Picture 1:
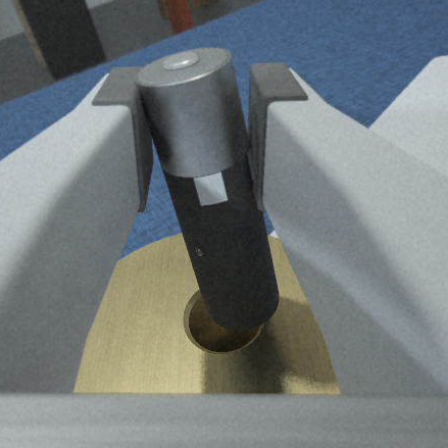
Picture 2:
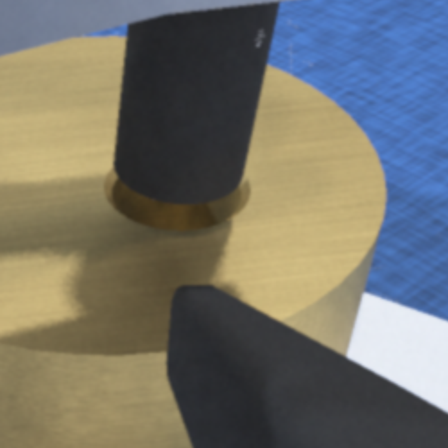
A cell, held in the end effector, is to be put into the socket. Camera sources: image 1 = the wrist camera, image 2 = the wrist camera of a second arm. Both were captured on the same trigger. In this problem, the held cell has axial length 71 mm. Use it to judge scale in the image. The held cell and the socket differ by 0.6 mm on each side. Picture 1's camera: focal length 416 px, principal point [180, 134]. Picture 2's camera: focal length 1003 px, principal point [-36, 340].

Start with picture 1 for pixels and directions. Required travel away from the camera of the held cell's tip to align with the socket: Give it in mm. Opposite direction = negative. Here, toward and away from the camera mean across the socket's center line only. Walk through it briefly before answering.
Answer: Picture 1: tip at [241, 298], socket at [223, 313]
Picture 2: tip at [177, 168], socket at [176, 186]
Let g be the gap along the axis, d the offset away from picture 1's camera, and s the offset to the right in picture 1
s ≈ 6.2 mm
In picture 1 it looks 2.2 mm out along the axis: 0.6 g + 0.8 d - 0.03 s = 2.2
In picture 2 it looks -0.1 mm across the axis (right is positive): 0.88 d + 0.48 s = -0.1
Solving: g = 8.6 mm, d = -3.5 mm
Answer: 3.5
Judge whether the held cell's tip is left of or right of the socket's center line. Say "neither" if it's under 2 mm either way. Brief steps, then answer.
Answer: Tip at [241, 298], socket at [223, 313]
Gap along the axis ≈ 8.6 mm
Pushed straight in, it lands at [246, 317]
Its miss has a component of 21.1 px right
Scale that way ≈ 3.39 px/mm
Offset = 21.1 / 3.39 = 6.2 mm
Answer: right
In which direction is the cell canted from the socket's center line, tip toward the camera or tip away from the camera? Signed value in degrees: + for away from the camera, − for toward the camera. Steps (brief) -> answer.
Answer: Tip at [241, 298]
50 mm back along its center line: [202, 146]
If it were straight, that would be at [202, 153]
The difference has a component of 6.8 px away from the camera
At about 2.34 px/mm, that's 6.8 / 2.34 = 2.9 mm
Its upper end leans asin(2.9 / 50) = 3° that way, so its tip points toward the camera
Answer: -3
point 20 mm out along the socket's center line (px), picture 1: [209, 267]
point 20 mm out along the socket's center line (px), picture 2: [185, 83]
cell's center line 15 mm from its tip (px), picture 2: [190, 85]
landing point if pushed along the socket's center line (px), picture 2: [173, 211]
